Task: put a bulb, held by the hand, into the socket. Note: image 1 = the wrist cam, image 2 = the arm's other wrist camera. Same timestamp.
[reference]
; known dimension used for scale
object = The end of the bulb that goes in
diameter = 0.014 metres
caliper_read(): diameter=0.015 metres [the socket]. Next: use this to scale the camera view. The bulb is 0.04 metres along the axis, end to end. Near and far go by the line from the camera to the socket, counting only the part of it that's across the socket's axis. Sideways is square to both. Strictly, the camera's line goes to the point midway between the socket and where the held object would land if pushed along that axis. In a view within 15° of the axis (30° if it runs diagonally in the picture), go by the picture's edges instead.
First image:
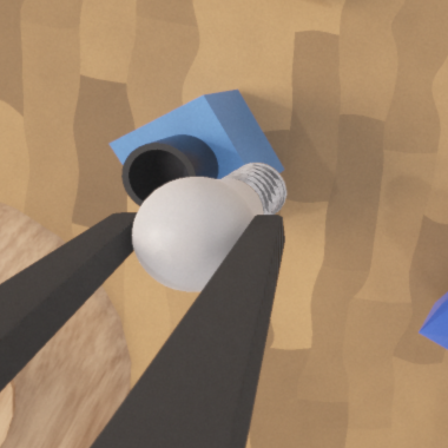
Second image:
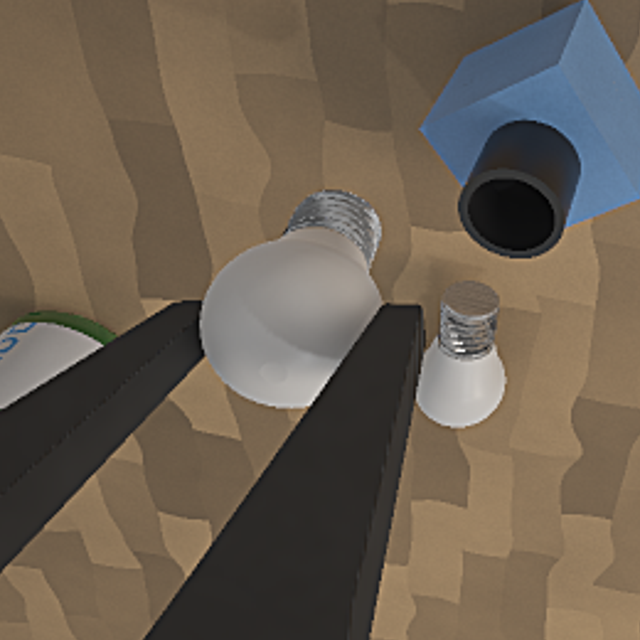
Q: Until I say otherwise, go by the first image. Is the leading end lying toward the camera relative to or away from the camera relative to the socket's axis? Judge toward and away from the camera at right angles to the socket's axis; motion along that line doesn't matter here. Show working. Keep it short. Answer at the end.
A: The first image: leading end at [261, 188], socket at [159, 178]
The second image: leading end at [338, 225], socket at [511, 215]
Let g be the gap along the axis, d the offset away from the first image's camera, and s the offset downward in the first image
s ≈ 14.5 mm
In the first image it looks -19.0 mm out along the axis: 0.43 g + 0.9 d - 0.09 s = -19.0
In the second image it looks 11.9 mm out along the axis: 0.6 g - 0.64 d - 0.48 s = 11.9
Solving: g = 6.9 mm, d = -23.0 mm
Answer: Toward
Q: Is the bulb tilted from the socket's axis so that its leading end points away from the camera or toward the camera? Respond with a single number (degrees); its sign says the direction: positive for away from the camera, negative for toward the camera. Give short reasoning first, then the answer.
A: If it were straight, the bulb would be seen about 19° from end-on
It's seen about 32° from end-on
Its back end leans 32 - 19 = 13° away from the camera, so its leading end points toward the camera
Answer: -13
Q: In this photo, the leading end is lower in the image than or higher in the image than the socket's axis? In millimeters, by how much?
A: 14.5 mm lower
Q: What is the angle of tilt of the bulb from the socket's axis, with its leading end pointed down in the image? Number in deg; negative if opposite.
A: 0
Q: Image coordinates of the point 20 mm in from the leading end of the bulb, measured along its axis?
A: [219, 217]
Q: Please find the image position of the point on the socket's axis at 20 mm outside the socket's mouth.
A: [120, 196]
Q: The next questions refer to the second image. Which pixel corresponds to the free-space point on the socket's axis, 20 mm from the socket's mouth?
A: [482, 288]
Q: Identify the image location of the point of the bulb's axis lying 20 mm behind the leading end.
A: [310, 288]
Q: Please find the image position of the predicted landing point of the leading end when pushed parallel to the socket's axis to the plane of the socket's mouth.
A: [353, 203]
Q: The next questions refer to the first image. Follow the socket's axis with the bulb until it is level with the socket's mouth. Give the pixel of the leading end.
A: [268, 182]
